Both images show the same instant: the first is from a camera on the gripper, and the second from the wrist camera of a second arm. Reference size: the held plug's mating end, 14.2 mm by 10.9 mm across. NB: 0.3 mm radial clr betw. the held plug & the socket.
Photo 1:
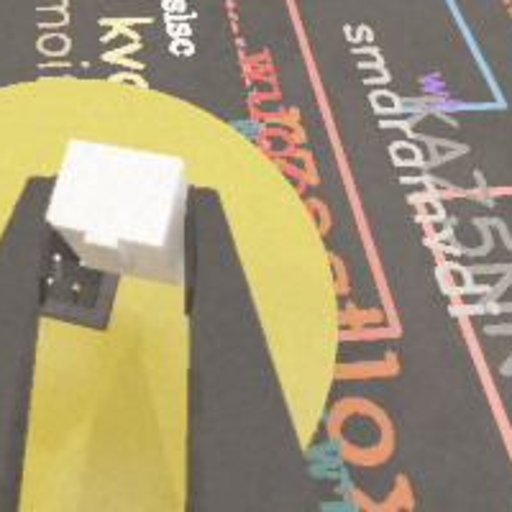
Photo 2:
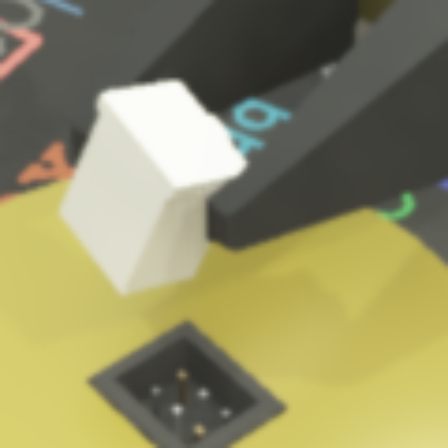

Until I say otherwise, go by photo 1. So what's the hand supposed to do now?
Swing the held plug's upper end 14.8° right and 14.9° to the far side, pivoting on its leading end. Roll it 3.6° counterclockwise, as seen from its upper end. Shift the held plug 12.7 mm left and 4.1 mm to the far side. Then slide it straight in.

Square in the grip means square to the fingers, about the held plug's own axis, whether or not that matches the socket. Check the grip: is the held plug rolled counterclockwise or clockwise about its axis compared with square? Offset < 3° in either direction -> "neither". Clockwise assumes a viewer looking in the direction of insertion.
clockwise

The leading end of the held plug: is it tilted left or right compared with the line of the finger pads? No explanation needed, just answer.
right
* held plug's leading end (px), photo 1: [144, 239]
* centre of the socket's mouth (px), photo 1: [57, 264]
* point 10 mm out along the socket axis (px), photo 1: [57, 226]
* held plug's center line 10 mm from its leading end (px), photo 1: [128, 214]
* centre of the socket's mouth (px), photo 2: [186, 390]
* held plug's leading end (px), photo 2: [125, 246]
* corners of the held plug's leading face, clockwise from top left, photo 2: [58, 213], [129, 199], [191, 278], [121, 296]
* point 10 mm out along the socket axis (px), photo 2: [185, 334]
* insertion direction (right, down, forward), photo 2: [-0.04, 0.68, 0.73]
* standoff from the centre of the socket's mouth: 13.8 mm
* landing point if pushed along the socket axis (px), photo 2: [129, 325]
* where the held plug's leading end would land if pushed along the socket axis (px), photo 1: [139, 292]

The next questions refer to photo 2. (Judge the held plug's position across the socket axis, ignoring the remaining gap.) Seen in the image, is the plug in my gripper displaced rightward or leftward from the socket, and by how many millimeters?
Leftward, 6.8 mm

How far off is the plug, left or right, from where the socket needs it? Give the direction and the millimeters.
6.8 mm left
